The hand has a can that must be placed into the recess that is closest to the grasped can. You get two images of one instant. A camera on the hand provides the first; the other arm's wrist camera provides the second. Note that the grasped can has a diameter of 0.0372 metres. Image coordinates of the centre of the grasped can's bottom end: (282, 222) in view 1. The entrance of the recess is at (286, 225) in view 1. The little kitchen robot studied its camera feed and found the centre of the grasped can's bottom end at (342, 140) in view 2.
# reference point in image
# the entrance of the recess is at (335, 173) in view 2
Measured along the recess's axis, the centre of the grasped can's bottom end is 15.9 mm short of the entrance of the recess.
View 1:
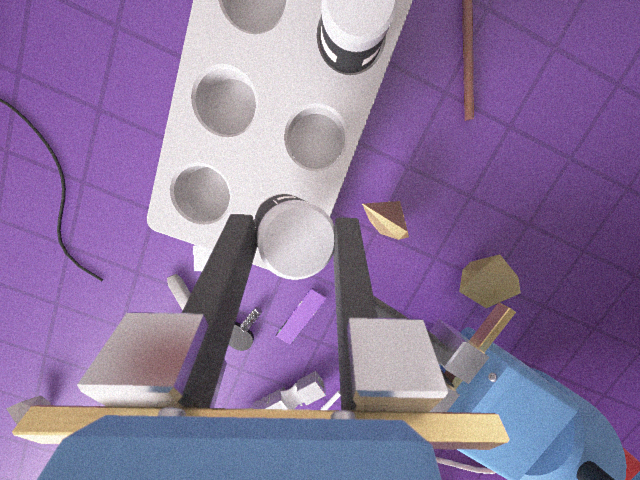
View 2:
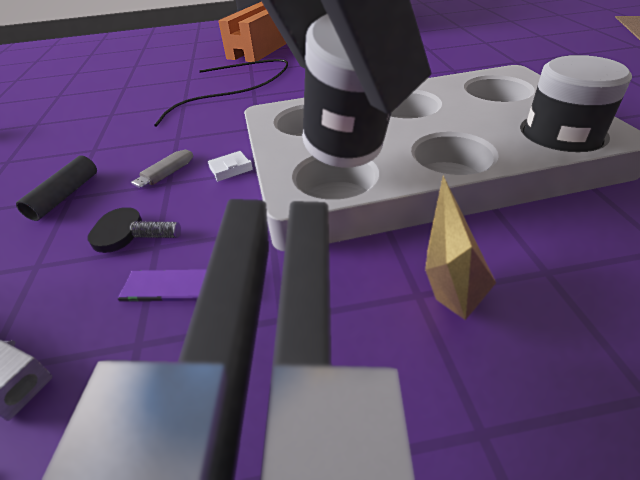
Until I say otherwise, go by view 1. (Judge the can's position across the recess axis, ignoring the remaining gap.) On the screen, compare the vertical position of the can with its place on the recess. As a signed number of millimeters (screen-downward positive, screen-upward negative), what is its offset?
-4.8 mm
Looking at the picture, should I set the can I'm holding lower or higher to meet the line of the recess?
lower
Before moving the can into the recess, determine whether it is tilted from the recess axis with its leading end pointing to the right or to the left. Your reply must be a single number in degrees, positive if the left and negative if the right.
16.3
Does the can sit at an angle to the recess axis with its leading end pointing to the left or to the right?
Left
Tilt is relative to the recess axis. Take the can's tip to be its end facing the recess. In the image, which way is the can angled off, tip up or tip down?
Tip up
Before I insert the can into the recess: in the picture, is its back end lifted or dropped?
Dropped
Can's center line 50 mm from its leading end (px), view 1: (299, 242)
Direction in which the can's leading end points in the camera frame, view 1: [-0.29, -0.26, 0.92]
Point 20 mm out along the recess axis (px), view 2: (333, 136)
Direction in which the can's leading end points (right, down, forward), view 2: [-0.06, 0.54, 0.84]
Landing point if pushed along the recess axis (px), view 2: (343, 170)
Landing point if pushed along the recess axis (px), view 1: (286, 218)
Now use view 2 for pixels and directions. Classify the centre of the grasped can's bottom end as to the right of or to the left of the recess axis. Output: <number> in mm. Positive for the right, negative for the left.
4.0
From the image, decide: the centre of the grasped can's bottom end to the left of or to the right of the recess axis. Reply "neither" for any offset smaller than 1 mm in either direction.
Right
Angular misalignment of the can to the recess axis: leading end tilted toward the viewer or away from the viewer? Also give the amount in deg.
Away, 14.7°
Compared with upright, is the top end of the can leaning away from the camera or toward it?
toward
